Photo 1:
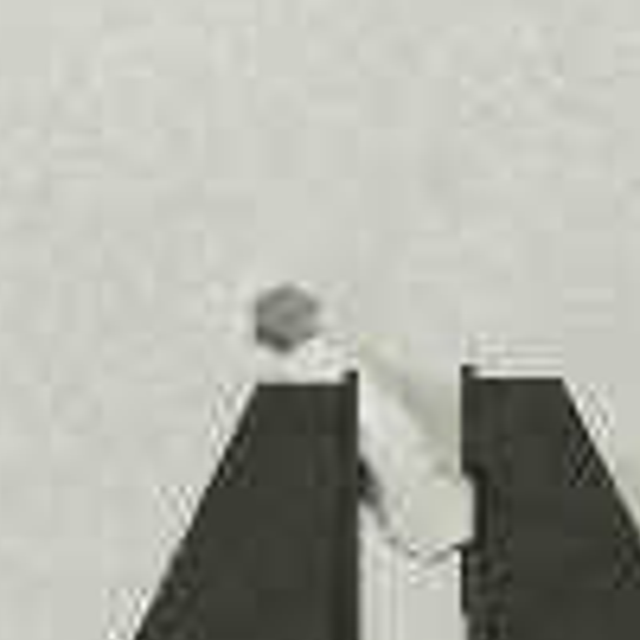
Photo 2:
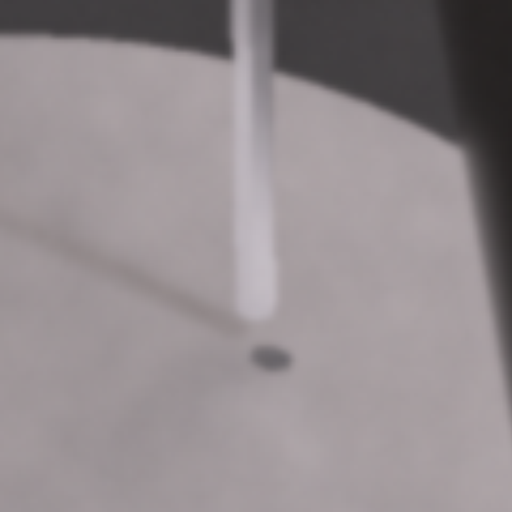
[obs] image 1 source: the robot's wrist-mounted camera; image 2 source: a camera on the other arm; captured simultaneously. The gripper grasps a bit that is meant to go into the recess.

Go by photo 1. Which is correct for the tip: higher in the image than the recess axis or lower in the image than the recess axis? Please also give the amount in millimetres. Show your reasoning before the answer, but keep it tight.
Tip at [320, 368], recess at [285, 320]
Gap along the axis ≈ 3.5 mm
Pushed straight in, it lands at [322, 355]
Its miss has a component of 35.0 px down in the image
Scale that way ≈ 17.07 px/mm
Offset = 35.0 / 17.07 = 2.1 mm
So: lower, 2.1 mm

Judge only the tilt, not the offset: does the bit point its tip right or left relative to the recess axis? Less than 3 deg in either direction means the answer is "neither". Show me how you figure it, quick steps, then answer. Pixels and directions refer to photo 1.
Tip at [320, 368]
50 mm back along its center line: [406, 481]
If it were straight, that would be at [291, 638]
The difference has a component of 116.1 px right
At about 24.1 px/mm, that's 116.1 / 24.1 = 4.8 mm
Its back end leans asin(4.8 / 50) = 6° that way, so its tip points left
So: left

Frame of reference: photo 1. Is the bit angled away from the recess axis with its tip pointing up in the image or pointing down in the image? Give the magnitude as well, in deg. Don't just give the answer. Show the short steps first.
Tip at [320, 368]
50 mm back along its center line: [406, 481]
If it were straight, that would be at [291, 638]
The difference has a component of 151.7 px up in the image
At about 23.14 px/mm, that's 151.7 / 23.14 = 6.6 mm
Its back end leans asin(6.6 / 50) = 8° that way, so its tip points down in the image
So: down, 8 deg

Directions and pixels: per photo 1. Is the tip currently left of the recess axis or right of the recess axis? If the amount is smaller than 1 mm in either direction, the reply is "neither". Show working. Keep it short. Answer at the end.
Tip at [320, 368], recess at [285, 320]
Gap along the axis ≈ 3.5 mm
Pushed straight in, it lands at [322, 355]
Its miss has a component of 36.1 px right
Scale that way ≈ 17.4 px/mm
Offset = 36.1 / 17.4 = 2.1 mm
So: right
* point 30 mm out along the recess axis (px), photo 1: [263, 450]
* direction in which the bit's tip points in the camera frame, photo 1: [-0.10, -0.18, 0.98]
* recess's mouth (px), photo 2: [270, 358]
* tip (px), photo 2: [255, 309]
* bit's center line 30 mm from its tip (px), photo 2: [253, 38]
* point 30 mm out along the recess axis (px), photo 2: [305, 69]
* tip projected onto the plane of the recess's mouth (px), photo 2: [251, 341]
